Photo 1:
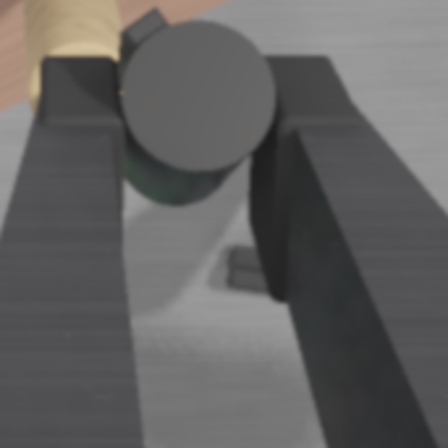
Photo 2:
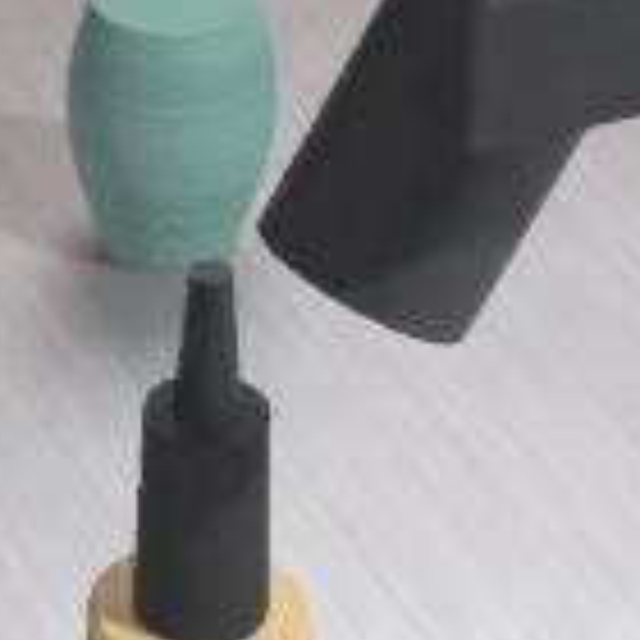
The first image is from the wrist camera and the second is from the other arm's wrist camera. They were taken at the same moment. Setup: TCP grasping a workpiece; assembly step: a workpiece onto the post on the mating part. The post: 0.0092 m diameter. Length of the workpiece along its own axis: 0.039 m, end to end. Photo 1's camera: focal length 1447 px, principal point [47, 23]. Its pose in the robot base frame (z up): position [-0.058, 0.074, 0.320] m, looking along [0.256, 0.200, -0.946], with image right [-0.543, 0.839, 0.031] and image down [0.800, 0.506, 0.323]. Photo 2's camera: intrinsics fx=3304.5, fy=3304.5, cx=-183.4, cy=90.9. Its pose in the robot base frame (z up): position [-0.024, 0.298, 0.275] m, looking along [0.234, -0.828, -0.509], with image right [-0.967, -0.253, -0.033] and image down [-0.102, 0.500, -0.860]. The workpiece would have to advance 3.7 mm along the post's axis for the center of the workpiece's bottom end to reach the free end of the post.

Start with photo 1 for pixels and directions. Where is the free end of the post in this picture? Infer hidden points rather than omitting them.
[94, 176]
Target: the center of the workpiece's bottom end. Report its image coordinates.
[175, 147]
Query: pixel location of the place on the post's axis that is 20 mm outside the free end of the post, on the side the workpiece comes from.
[105, 253]
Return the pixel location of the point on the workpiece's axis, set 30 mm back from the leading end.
[192, 108]
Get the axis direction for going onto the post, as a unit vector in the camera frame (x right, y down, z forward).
[-0.03, -0.32, 0.95]
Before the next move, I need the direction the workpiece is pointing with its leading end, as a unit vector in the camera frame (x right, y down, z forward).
[0.03, 0.21, 0.98]
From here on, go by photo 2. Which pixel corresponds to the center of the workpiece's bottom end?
[358, 283]
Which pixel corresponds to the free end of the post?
[211, 271]
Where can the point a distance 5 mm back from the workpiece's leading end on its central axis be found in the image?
[398, 213]
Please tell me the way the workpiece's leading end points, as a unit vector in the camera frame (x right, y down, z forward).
[-0.44, 0.86, 0.26]
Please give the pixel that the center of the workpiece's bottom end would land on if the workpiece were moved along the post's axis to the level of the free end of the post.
[355, 333]
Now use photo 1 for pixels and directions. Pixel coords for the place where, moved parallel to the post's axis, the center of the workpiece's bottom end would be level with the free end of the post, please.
[171, 134]
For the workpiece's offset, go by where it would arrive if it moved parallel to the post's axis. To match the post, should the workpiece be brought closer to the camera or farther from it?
Farther
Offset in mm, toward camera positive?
3.3 mm
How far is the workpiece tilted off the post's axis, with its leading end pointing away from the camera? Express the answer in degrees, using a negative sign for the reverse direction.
+31.0
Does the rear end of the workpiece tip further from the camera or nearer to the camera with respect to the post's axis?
nearer
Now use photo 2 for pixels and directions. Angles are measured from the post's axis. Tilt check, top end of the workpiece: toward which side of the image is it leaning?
Right
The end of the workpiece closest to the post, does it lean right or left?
It leans left.
